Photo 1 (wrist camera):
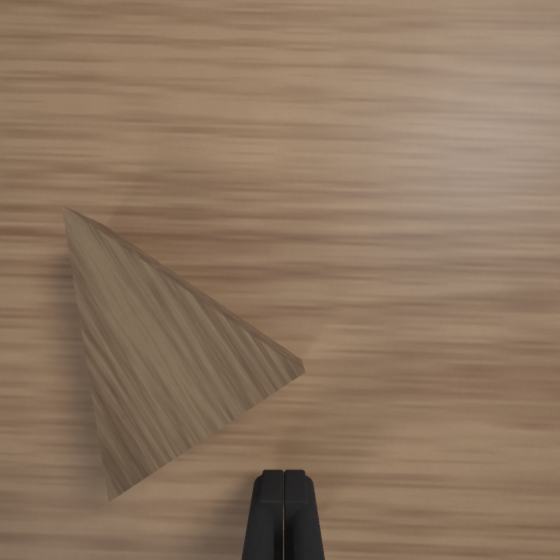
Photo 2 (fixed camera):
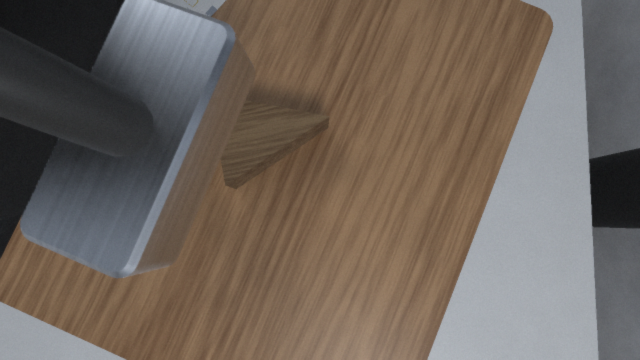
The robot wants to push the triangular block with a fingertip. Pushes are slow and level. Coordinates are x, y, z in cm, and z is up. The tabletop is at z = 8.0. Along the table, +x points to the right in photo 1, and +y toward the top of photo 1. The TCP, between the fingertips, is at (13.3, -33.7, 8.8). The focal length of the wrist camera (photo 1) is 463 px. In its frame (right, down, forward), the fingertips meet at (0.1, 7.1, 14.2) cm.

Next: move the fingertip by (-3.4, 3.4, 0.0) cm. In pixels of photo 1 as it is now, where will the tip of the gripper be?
(175, 399)

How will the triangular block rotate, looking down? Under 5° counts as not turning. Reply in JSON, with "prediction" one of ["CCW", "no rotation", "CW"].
{"prediction": "CW"}
